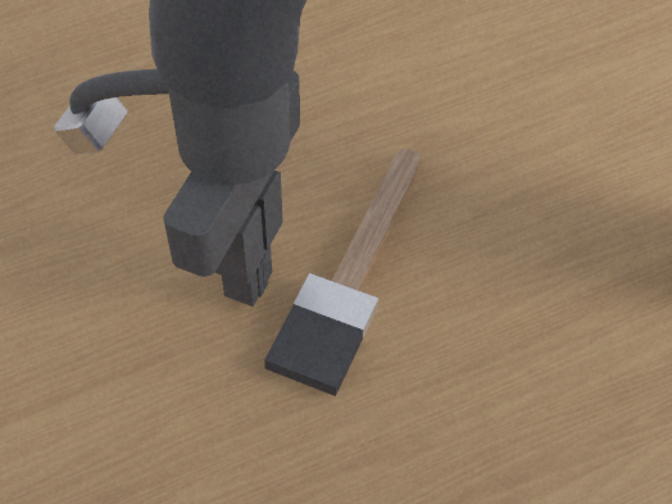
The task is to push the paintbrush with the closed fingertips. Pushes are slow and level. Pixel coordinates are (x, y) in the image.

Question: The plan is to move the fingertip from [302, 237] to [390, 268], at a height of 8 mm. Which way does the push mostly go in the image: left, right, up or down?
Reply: right

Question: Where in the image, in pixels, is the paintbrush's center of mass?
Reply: [346, 285]

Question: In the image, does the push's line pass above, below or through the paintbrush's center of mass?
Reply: Above it

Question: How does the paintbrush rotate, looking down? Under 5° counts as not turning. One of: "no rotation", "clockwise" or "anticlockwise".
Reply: clockwise
